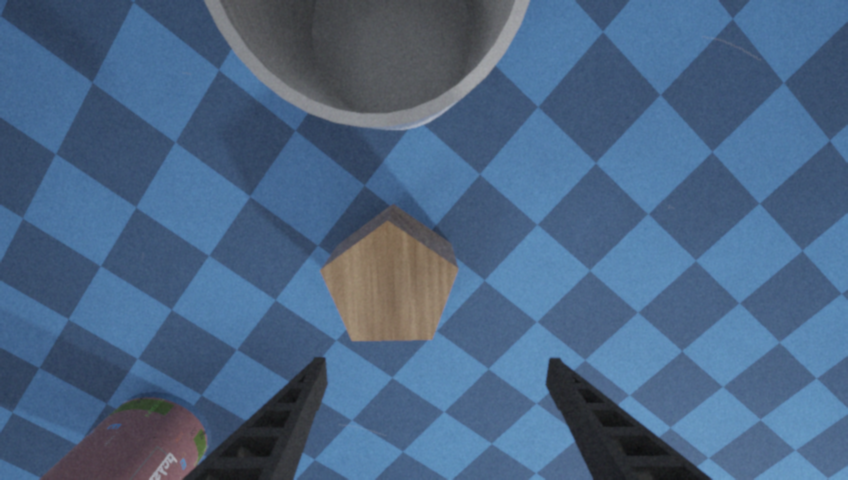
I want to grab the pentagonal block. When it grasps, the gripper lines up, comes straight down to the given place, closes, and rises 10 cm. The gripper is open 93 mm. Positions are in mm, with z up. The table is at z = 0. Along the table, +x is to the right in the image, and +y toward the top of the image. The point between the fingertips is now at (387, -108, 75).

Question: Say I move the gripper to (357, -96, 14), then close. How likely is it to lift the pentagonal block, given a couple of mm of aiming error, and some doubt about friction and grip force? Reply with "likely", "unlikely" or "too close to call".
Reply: likely
